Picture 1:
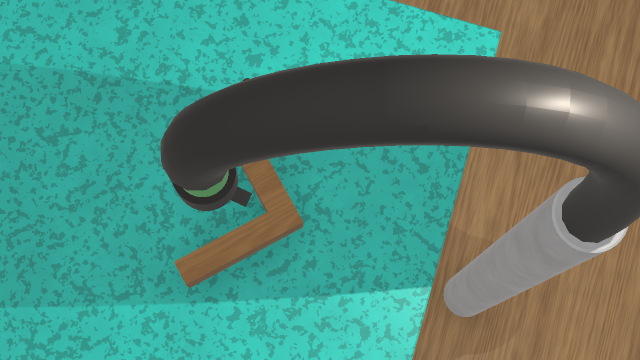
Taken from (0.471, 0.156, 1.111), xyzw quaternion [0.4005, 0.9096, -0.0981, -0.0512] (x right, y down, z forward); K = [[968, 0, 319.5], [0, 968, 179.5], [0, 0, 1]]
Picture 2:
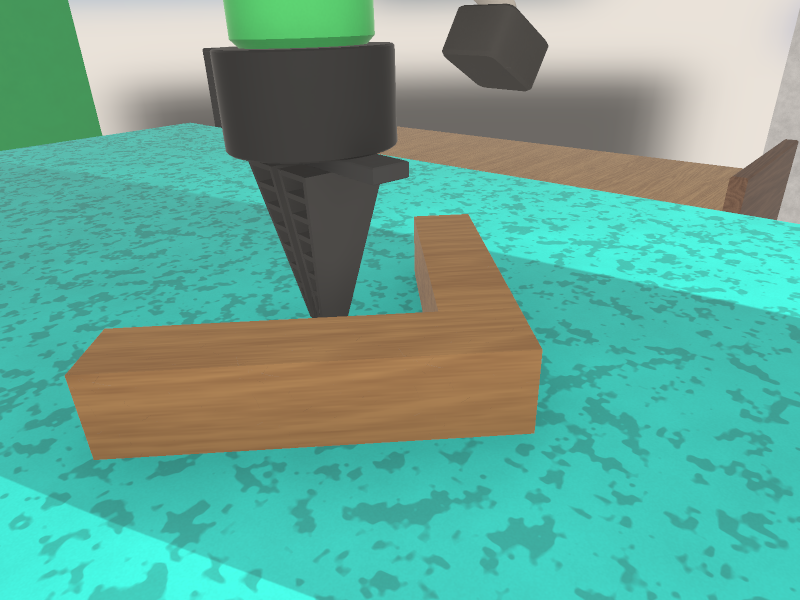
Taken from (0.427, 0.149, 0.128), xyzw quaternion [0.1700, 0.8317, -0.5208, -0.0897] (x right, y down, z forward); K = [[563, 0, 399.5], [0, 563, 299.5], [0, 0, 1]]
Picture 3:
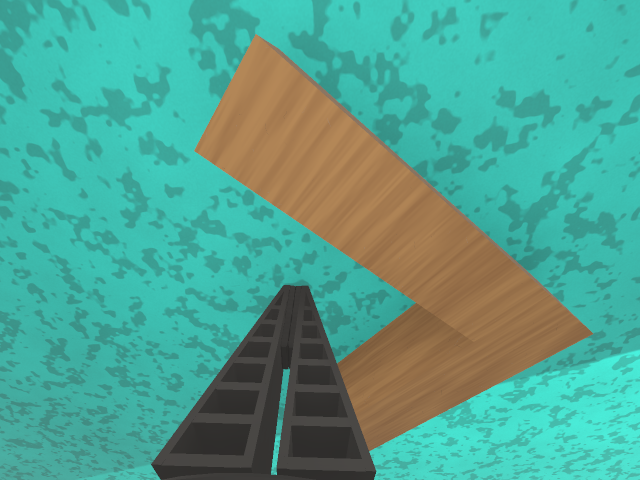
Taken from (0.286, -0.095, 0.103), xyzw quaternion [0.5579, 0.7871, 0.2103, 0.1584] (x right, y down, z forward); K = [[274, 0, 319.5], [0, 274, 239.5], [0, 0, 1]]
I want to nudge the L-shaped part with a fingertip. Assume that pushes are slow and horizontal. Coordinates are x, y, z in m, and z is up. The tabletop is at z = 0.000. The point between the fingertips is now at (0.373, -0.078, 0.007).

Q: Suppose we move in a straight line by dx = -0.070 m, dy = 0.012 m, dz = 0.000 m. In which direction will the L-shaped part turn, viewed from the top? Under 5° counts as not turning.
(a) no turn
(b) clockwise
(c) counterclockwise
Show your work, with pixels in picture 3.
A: The push goes from (296, 296) to (385, 163).
In picture 3, it goes mostly up.
The center of mass is at (396, 317). Projected to the push's height, it's at (391, 301).
The push's line passes left of the center of mass.
Pushing up, left of the center of mass, turns it clockwise.
Answer: b

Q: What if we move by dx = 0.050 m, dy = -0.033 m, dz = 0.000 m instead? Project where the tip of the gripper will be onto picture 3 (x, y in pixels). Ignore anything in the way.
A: (209, 347)

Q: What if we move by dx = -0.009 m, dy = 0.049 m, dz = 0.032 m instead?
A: (420, 371)
